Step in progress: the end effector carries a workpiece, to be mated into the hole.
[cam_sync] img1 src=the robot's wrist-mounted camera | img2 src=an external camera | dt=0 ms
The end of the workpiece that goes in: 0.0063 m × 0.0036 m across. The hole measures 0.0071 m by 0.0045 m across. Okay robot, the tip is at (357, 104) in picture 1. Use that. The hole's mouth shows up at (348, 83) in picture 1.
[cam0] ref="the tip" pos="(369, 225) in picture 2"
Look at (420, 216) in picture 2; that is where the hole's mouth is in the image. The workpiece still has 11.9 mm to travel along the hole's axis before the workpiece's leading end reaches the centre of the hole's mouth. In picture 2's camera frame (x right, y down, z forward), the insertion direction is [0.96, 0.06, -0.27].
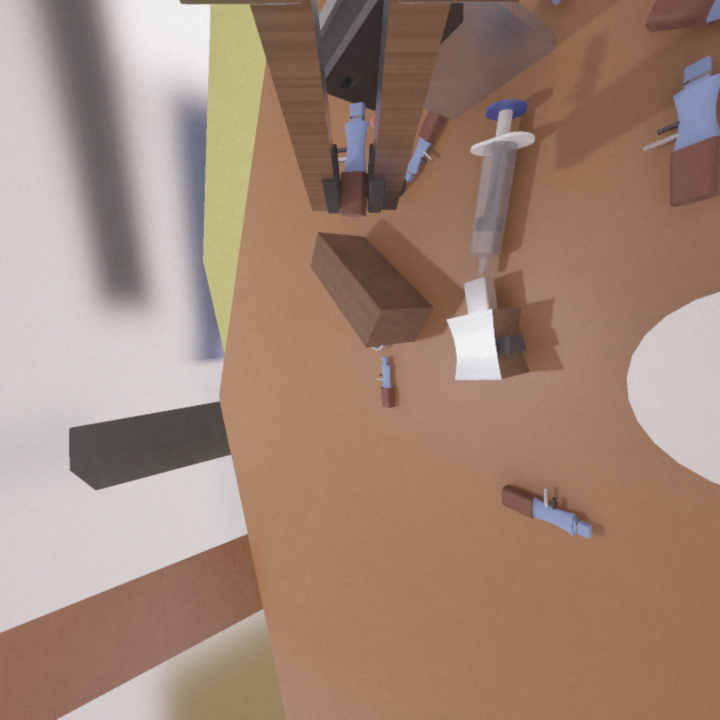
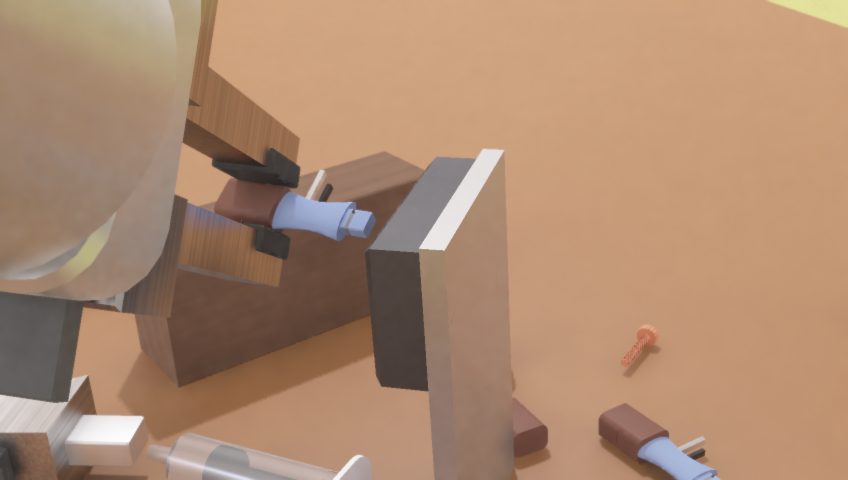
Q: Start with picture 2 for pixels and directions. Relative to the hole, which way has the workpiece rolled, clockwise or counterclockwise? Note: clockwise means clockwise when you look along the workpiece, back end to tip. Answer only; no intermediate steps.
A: Clockwise
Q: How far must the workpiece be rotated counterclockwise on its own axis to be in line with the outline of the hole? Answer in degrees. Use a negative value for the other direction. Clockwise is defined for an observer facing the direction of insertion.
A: +31
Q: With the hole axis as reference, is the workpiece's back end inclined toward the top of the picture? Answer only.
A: Yes
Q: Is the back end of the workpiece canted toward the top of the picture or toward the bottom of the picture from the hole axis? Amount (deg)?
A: Up, 5°
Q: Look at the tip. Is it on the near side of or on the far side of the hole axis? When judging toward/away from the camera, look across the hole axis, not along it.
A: Near side
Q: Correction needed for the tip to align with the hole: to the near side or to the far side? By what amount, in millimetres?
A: Far side, 5 mm
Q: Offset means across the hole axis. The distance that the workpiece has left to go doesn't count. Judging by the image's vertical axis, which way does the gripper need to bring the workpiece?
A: Up
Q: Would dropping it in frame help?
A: No
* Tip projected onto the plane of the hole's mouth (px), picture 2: (414, 228)
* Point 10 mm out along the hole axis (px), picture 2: (383, 214)
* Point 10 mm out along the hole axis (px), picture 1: (349, 108)
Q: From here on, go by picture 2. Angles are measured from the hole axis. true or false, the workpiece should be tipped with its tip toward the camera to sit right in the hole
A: false
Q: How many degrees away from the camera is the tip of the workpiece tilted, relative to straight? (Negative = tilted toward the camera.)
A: -10°
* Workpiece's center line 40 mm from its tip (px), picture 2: (242, 203)
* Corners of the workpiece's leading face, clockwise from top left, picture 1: (349, 104), (362, 101), (366, 105), (353, 107)
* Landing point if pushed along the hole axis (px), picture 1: (356, 74)
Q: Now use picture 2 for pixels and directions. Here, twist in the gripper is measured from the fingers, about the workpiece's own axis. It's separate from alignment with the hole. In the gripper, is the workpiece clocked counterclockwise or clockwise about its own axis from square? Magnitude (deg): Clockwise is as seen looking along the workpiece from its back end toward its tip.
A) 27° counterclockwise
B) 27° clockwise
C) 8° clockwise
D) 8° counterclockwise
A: A
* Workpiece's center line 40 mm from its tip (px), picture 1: (353, 205)
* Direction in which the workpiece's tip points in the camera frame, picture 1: [0.06, -0.95, -0.30]
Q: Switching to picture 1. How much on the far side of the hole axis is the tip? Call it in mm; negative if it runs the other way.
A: -5
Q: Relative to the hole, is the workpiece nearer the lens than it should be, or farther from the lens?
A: Nearer
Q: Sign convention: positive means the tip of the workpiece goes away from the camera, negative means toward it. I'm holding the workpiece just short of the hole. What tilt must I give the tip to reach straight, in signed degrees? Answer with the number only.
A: 10
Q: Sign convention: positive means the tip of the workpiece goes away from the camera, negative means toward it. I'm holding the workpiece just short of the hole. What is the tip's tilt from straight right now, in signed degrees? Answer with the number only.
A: -10
